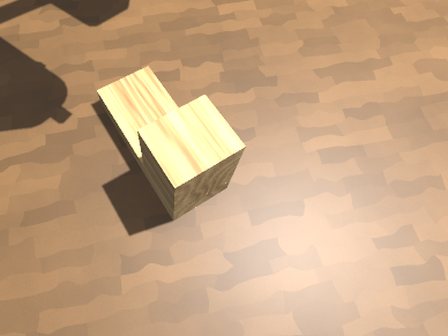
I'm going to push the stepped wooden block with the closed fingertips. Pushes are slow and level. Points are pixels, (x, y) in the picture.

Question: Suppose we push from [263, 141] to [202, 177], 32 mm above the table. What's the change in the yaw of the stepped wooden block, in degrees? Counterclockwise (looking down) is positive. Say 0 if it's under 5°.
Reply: -23
